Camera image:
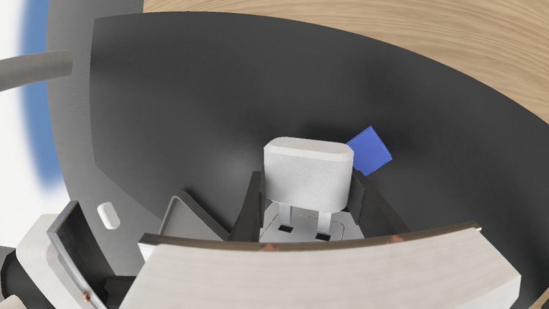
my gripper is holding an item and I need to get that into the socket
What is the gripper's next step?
It's lined up and straight, so guide it straight in.

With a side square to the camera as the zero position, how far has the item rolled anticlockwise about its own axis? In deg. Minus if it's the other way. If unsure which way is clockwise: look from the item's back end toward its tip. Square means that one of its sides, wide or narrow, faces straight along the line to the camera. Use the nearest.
-14

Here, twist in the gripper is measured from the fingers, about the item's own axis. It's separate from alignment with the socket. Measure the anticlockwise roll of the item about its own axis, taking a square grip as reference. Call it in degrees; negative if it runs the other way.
-23
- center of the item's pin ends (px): (304, 226)
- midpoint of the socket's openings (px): (304, 232)
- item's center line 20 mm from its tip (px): (306, 195)
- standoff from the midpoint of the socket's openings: 4.3 mm
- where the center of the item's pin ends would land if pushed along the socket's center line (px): (303, 232)
